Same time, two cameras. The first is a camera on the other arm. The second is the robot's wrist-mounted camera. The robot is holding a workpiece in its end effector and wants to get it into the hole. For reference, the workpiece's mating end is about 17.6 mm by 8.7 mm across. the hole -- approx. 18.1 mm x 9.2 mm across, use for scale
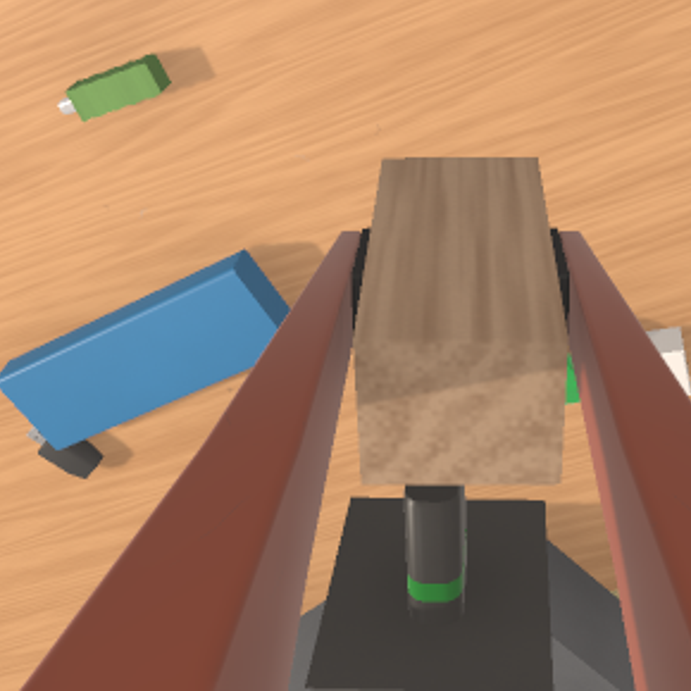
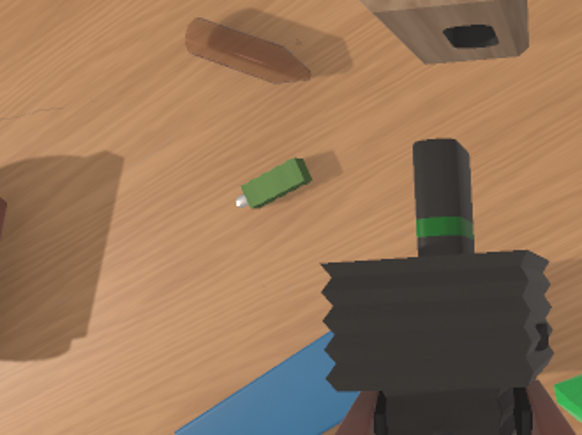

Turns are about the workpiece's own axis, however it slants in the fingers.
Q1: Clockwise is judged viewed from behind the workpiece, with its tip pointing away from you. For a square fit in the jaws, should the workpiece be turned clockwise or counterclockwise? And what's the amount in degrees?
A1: clockwise, 13 deg
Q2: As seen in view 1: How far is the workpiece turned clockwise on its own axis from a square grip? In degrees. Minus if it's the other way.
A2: 13
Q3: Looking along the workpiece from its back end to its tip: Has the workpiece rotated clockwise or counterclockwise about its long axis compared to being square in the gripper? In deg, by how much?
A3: counterclockwise, 13 deg
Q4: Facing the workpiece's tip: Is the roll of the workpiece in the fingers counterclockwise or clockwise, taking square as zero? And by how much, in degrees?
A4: clockwise, 13 deg
